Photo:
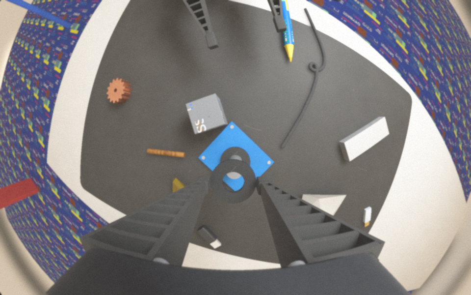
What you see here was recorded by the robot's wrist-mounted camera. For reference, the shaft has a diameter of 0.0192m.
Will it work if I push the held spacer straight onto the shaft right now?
Yes. It's lined up and straight, so slide it straight on.
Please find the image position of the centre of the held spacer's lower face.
[233, 181]
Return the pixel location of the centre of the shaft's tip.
[234, 170]
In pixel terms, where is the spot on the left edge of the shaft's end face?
[225, 170]
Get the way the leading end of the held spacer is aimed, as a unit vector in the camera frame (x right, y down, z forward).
[-0.02, -0.13, 0.99]
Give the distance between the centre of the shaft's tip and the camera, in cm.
19.8 cm
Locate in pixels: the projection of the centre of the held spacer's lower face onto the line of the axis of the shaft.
[233, 180]
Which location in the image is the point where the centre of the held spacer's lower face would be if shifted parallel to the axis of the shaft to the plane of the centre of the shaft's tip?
[234, 171]
